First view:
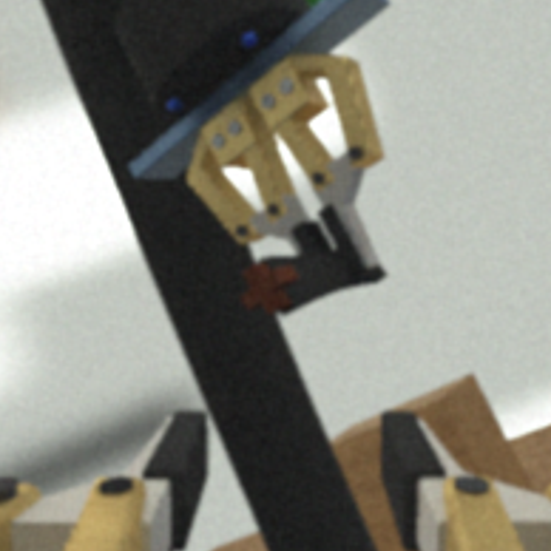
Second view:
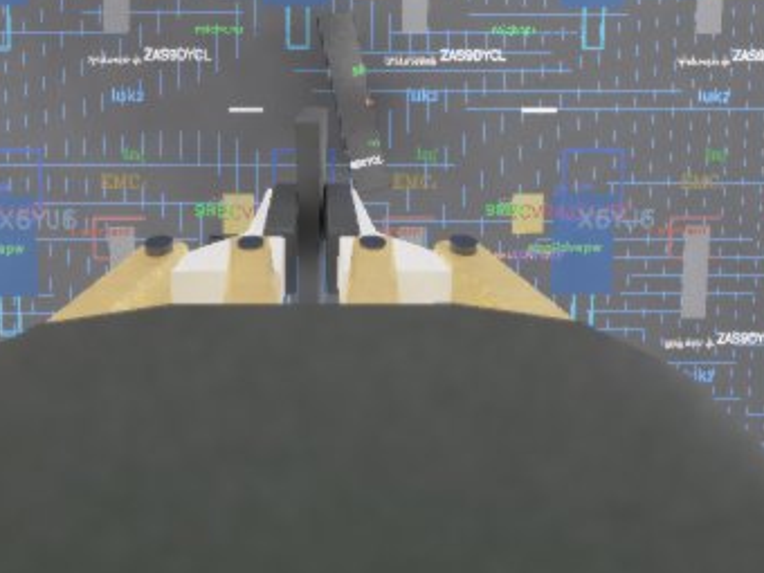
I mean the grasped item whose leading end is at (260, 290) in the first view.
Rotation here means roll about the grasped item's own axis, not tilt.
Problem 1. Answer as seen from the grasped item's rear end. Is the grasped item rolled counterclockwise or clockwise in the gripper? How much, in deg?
Clockwise, 7°
